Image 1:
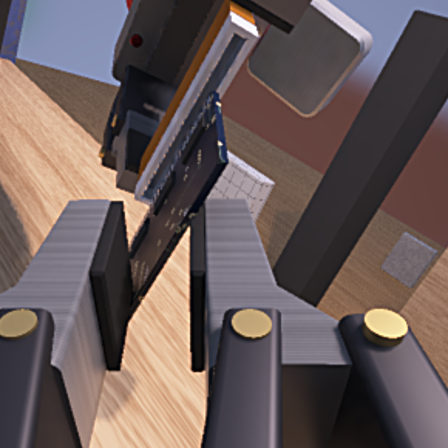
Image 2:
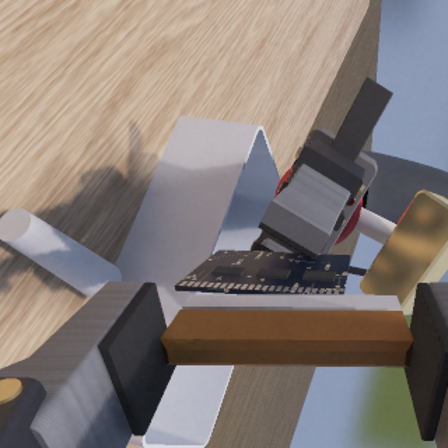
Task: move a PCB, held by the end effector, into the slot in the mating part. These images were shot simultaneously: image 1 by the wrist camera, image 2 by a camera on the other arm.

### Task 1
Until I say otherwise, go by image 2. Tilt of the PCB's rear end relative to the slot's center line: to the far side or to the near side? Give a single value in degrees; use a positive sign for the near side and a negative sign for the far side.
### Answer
-1

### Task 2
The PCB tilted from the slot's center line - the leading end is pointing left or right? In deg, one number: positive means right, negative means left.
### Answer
-7

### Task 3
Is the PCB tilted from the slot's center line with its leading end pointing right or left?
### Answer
Left

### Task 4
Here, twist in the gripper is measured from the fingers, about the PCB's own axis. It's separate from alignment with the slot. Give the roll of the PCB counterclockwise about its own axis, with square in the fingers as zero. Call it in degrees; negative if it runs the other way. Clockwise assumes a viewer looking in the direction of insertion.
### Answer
-29

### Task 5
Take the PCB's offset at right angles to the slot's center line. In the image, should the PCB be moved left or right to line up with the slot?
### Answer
Right

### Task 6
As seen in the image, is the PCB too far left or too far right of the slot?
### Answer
Too far left
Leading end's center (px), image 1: x=168, y=177
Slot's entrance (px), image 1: x=187, y=129
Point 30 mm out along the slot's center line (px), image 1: x=183, y=200
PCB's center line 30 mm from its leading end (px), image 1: x=161, y=244
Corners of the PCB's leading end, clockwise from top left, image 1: x=211, y=91, x=217, y=95, x=134, y=245, x=129, y=243
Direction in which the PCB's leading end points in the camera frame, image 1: [0.02, -0.59, 0.81]
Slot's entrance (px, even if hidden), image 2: x=292, y=306
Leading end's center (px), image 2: x=256, y=293
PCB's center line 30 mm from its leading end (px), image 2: x=279, y=260
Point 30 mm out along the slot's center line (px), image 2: x=298, y=265
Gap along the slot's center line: 7.2 mm
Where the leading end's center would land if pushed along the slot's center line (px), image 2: x=252, y=304
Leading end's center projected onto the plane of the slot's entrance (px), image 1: x=170, y=162
